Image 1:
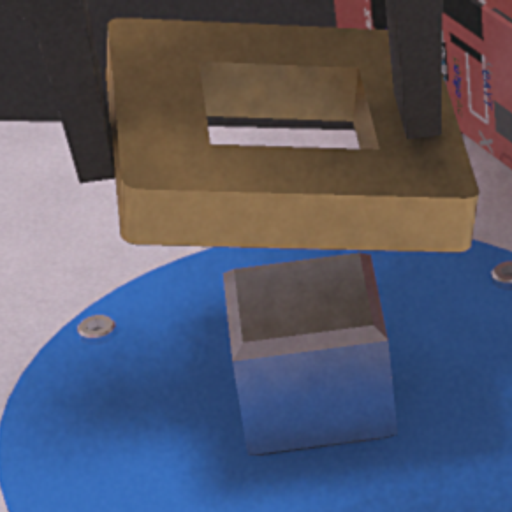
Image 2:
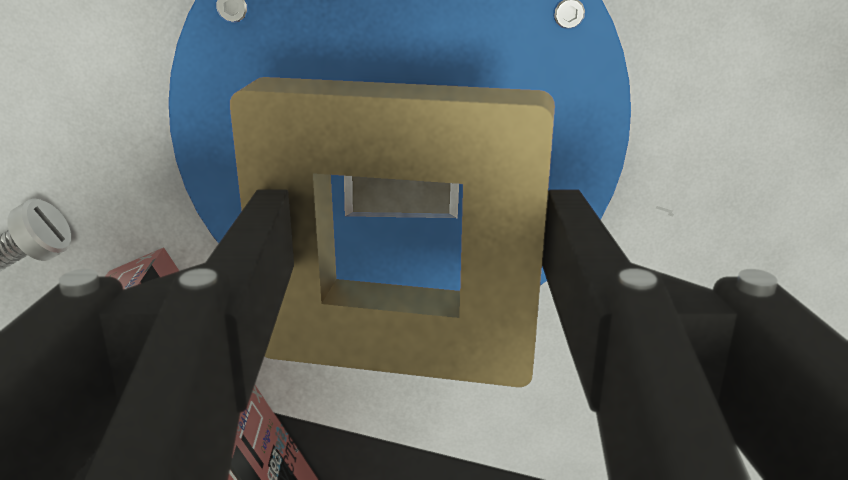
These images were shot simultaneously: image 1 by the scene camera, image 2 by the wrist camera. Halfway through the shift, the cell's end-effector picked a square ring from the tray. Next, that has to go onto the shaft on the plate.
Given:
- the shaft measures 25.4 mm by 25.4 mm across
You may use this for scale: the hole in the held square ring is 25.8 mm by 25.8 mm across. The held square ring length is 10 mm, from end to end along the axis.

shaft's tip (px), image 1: [302, 296]
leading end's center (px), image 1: [282, 158]
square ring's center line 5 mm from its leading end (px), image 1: [285, 131]
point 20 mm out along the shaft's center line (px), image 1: [288, 194]
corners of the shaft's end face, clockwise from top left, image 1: [233, 268], [359, 252], [373, 325], [242, 342]
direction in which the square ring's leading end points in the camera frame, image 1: [-0.14, 0.77, 0.62]
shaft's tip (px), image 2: [401, 167]
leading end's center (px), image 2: [399, 224]
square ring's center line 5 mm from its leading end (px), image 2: [393, 236]
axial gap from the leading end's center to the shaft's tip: 25.3 mm
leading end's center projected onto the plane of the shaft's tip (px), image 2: [402, 176]
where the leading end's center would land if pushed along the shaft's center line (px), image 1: [300, 289]
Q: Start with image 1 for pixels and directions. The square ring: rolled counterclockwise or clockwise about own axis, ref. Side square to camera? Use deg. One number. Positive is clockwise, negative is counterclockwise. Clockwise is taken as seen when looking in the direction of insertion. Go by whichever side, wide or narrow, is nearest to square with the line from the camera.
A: -8
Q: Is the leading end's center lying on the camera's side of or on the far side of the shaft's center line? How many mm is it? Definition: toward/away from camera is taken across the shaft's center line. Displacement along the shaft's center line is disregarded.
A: 2.1 mm to the far side
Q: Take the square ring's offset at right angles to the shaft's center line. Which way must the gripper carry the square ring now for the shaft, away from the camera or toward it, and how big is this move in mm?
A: Toward the camera, 2.1 mm.
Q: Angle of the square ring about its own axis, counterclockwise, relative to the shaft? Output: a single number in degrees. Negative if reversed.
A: 1
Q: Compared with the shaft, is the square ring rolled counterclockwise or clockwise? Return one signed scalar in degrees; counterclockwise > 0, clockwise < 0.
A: 1
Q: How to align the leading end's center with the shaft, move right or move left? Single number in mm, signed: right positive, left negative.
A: 0.2
